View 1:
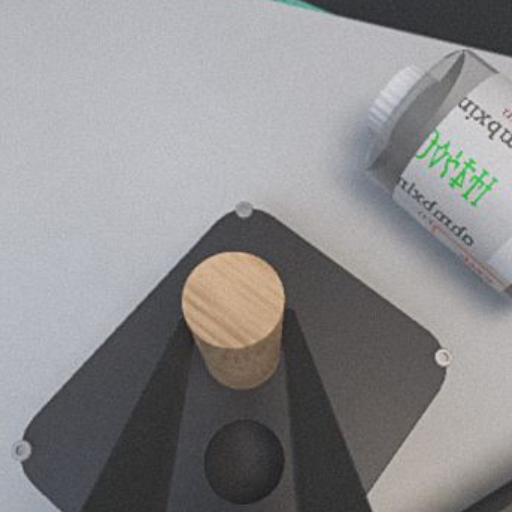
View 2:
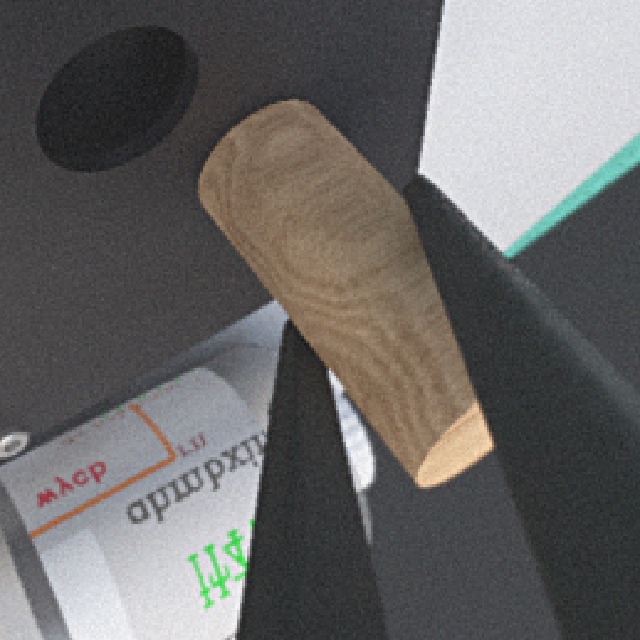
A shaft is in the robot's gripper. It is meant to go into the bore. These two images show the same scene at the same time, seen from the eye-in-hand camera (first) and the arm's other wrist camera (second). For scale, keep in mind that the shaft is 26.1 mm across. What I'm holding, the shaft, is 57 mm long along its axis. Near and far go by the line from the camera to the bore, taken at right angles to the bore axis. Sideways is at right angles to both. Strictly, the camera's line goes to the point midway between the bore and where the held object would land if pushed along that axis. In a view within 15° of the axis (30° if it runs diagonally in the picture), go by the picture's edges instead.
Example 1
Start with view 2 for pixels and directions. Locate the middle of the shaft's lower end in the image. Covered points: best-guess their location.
(261, 159)
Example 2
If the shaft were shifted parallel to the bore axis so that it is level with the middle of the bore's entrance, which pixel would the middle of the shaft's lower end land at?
(260, 157)
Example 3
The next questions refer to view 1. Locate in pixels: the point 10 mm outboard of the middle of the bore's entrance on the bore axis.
(242, 460)
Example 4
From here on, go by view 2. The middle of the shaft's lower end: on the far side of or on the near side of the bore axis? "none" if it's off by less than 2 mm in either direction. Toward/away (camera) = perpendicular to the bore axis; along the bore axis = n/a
far side
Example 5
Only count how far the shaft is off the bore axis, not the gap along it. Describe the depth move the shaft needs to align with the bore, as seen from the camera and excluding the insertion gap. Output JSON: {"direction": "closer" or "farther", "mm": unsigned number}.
{"direction": "closer", "mm": 34.4}
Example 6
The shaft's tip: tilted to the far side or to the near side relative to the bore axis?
near side
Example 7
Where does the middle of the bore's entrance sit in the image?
(120, 101)
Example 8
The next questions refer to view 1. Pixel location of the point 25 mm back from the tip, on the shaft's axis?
(239, 332)
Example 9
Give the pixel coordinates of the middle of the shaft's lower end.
(242, 351)
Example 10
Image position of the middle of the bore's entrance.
(244, 461)
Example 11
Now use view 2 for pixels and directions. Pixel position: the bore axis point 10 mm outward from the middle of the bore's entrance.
(153, 144)
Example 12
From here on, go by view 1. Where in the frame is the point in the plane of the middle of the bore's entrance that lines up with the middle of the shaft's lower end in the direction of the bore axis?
(242, 352)
